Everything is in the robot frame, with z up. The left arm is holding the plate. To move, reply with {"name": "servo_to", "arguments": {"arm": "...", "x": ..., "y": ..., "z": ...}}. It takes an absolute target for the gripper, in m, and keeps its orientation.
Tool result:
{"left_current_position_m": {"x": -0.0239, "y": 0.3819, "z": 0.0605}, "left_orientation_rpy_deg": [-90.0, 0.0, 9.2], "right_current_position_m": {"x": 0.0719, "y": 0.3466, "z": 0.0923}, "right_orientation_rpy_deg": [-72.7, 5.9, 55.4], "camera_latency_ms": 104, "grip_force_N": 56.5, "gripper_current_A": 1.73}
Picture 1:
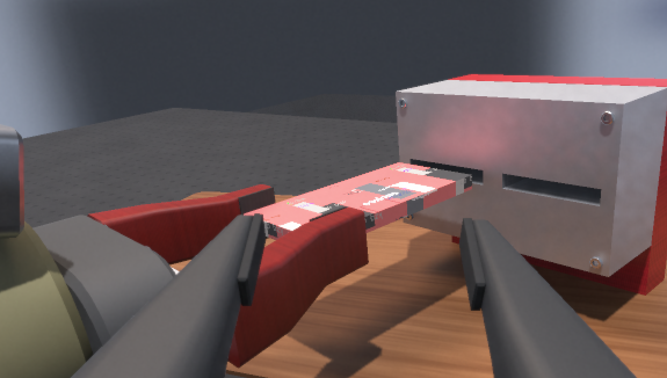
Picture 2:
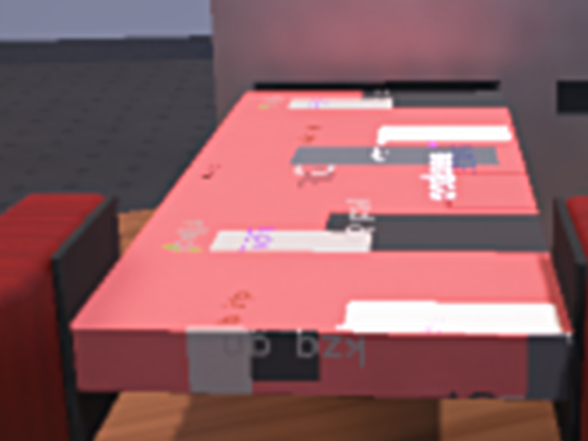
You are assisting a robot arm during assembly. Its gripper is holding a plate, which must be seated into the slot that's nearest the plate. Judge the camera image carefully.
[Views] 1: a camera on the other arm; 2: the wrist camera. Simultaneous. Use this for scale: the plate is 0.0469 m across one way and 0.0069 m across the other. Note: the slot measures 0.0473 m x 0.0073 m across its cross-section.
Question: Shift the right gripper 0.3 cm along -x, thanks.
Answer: {"name": "servo_to", "arguments": {"arm": "right", "x": 0.0689, "y": 0.3466, "z": 0.0923}}
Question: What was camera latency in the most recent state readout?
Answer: 104 ms
